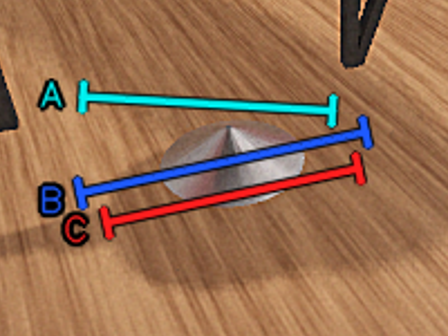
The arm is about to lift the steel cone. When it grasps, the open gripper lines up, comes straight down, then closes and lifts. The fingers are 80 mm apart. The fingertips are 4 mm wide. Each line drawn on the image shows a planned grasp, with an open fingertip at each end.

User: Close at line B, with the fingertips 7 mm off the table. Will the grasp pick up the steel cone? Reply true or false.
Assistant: false
